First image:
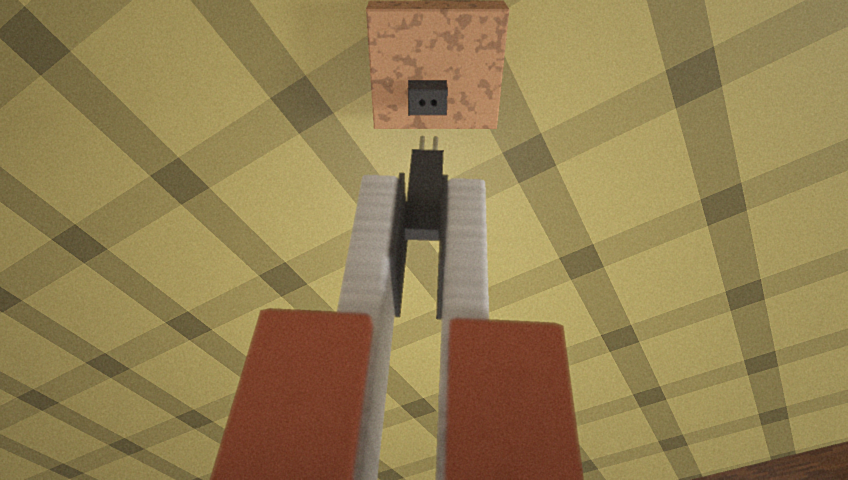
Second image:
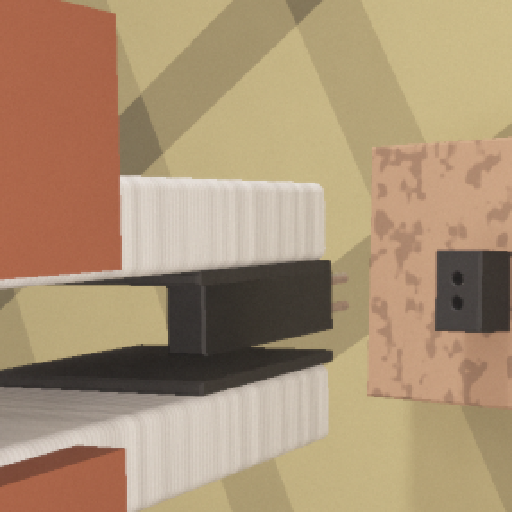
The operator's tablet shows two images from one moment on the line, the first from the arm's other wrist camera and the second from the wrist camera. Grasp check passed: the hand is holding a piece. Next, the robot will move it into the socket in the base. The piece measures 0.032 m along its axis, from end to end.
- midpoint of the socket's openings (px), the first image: (427, 103)
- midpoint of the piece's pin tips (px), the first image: (429, 137)
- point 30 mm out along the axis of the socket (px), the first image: (430, 149)
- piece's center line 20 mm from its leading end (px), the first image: (424, 193)
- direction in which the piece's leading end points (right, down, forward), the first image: [0.06, -0.79, 0.61]
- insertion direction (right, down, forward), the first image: [-0.01, -0.62, 0.79]
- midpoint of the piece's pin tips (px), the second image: (344, 291)
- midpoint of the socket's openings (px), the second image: (456, 290)
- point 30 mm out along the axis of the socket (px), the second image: (306, 291)
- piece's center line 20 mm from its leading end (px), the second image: (254, 305)
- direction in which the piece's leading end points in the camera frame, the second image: [0.32, -0.02, 0.95]
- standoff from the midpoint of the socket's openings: 23 mm
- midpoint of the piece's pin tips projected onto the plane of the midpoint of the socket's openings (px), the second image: (456, 291)
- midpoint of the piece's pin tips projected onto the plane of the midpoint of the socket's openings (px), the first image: (427, 102)
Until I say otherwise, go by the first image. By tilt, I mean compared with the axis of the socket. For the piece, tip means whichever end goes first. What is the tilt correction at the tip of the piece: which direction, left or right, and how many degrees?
Left, 5°
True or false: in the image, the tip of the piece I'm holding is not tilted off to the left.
True
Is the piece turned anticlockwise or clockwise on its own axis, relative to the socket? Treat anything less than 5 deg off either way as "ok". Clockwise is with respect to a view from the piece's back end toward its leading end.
ok
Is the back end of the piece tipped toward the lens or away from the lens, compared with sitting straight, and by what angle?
Away from the lens, 14°
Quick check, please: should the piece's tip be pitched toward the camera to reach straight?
No
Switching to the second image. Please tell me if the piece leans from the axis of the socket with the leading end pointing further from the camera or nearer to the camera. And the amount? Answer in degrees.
14 deg further
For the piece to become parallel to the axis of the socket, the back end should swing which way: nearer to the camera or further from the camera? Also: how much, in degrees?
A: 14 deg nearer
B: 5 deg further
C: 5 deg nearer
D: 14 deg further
D
